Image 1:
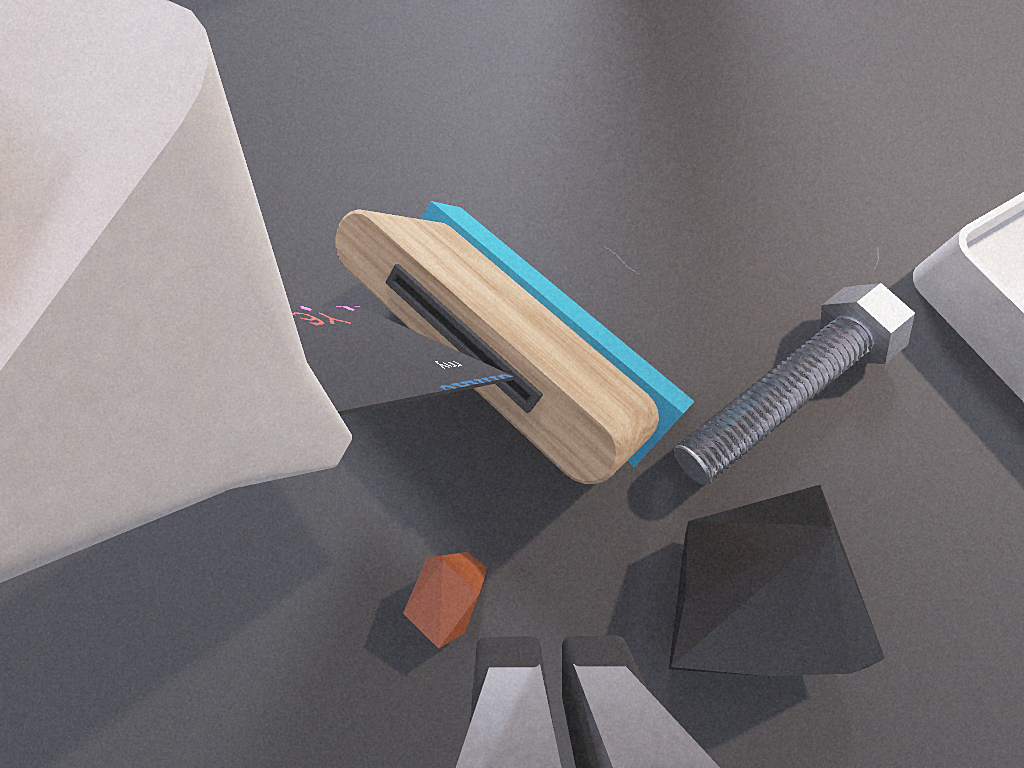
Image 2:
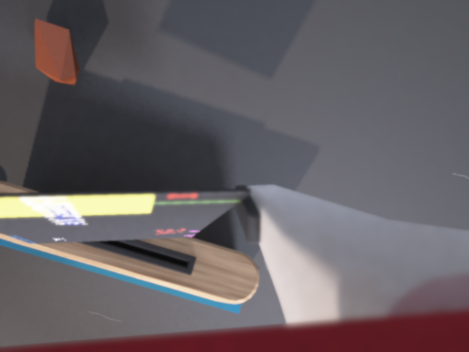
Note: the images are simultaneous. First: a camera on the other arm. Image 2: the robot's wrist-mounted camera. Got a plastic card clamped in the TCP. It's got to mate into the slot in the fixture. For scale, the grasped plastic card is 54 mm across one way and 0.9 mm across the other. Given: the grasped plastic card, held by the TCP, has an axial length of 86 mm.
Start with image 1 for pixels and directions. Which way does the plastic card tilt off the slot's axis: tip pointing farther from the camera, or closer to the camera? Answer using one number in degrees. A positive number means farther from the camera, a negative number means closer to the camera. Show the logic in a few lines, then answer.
If it were straight, the plastic card would be seen about 35° from end-on
It's seen about 38° from end-on
Its tail end leans 38 - 35 = 3° farther from the camera, so its tip points closer to the camera
Final answer: -3
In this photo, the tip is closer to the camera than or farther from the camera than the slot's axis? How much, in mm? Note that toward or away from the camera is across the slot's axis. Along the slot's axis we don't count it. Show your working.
Tip at (431, 340), slot at (458, 335)
Gap along the axis ≈ 13.2 mm
Pushed straight in, it lands at (457, 336)
Its miss has a component of 0.9 px farther from the camera
Scale that way ≈ 2.93 px/mm
Offset = 0.9 / 2.93 = 0.3 mm
Final answer: Farther, 0.3 mm
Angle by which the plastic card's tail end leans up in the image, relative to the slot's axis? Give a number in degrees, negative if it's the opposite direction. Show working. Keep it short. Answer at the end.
Tip at (431, 340)
30 mm back along its center line: (349, 346)
If it were straight, that would be at (354, 352)
The difference has a component of 7.2 px up in the image
At about 4.5 px/mm, that's 7.2 / 4.5 = 1.6 mm
Its tail end leans asin(1.6 / 30) = 3° that way, so its tip points down in the image
Final answer: 3
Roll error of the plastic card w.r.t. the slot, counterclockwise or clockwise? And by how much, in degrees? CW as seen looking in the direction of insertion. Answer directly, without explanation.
Counterclockwise, 19°
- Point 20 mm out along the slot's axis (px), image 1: (417, 342)
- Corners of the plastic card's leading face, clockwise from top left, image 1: (364, 308), (510, 374), (509, 377), (363, 311)
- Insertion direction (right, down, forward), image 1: [0.45, -0.16, 0.88]
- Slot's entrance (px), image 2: (117, 243)
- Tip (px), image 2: (114, 239)
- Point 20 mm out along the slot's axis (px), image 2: (111, 237)
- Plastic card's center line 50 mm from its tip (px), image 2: (105, 221)
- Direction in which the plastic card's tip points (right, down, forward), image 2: [-0.22, 0.23, 0.95]
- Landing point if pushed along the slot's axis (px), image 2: (118, 243)
